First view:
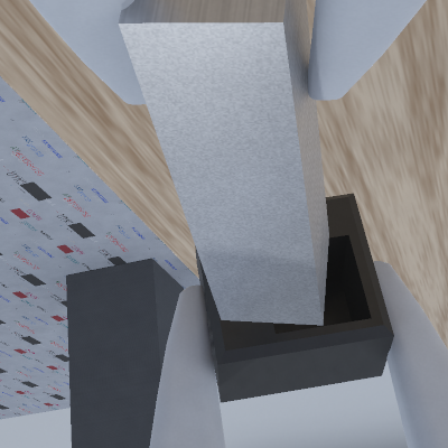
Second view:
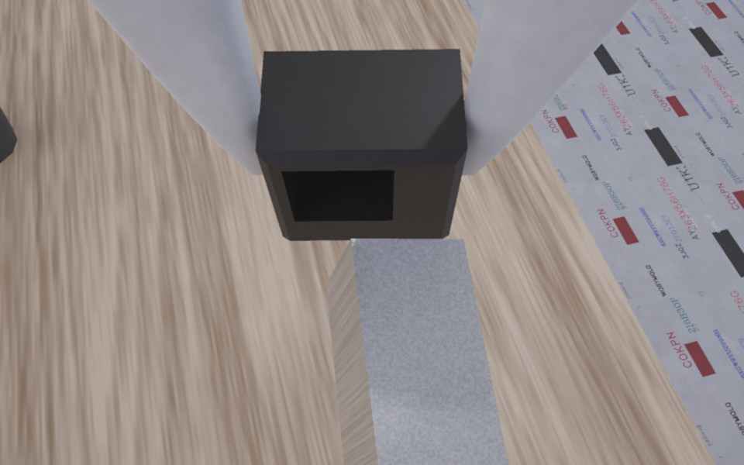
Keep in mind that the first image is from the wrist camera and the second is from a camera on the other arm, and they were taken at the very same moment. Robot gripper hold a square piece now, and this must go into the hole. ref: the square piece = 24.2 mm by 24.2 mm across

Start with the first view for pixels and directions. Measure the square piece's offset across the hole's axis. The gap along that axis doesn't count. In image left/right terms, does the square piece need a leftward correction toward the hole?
No

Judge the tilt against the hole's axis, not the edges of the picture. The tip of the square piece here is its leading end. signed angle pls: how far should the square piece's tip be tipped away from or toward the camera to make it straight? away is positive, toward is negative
-2°

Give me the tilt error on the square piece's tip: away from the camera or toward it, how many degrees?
Away from the camera, 2°

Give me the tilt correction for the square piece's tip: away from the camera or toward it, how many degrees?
Toward the camera, 2°

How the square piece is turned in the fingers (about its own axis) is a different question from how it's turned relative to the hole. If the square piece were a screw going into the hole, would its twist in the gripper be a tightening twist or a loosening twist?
It would be a tightening twist of 7 degrees.

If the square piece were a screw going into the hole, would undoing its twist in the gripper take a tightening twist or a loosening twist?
It would take a loosening twist of 7 degrees.

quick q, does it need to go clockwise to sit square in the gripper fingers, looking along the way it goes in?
no

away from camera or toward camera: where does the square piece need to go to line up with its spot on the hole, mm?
away from camera, 9 mm

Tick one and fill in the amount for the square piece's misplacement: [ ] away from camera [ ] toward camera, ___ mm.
Toward camera, 9 mm

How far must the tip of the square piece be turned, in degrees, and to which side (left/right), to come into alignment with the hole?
7 degrees, left

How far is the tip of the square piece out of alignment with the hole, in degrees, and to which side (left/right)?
7 degrees, right

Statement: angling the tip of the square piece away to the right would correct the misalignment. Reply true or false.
false

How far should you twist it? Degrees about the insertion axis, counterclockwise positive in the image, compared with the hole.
+16

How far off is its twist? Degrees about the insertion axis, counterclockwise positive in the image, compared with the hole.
-16
